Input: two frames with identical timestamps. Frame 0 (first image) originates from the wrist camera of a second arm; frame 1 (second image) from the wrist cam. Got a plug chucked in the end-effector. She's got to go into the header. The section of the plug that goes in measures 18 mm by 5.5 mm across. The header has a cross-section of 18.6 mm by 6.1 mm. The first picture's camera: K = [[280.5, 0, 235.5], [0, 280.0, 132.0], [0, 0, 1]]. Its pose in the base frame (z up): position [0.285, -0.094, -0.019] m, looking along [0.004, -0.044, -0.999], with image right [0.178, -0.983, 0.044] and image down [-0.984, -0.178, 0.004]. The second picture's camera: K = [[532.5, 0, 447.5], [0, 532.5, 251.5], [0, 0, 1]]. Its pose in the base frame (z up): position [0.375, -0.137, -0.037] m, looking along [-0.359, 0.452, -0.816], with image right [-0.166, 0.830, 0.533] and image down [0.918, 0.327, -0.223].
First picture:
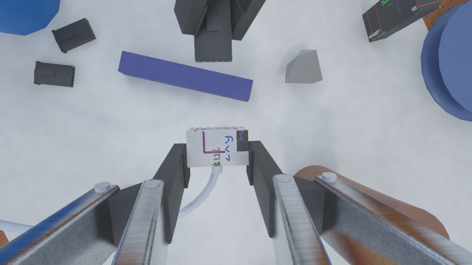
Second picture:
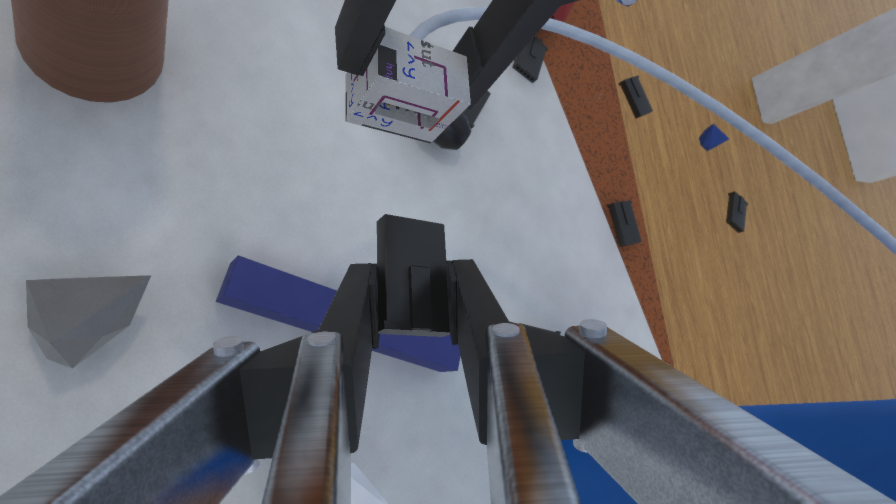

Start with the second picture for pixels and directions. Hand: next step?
It's lined up and straight, so guide it straight in.

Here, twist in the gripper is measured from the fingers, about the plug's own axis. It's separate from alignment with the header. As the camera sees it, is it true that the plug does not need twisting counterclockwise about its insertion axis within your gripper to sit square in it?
No
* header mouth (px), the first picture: (215, 128)
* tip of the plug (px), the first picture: (213, 61)
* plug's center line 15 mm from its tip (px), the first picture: (212, 30)
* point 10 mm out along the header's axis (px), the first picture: (215, 108)
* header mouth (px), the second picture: (407, 116)
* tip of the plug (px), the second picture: (411, 222)
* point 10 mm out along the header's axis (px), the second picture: (408, 146)
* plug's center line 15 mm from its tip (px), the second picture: (412, 275)
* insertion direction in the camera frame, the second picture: [-0.06, -0.94, 0.33]
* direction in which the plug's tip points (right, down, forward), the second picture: [-0.06, -0.94, 0.33]
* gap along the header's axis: 33 mm
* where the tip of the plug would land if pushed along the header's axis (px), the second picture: (406, 116)
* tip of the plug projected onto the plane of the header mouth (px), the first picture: (215, 128)
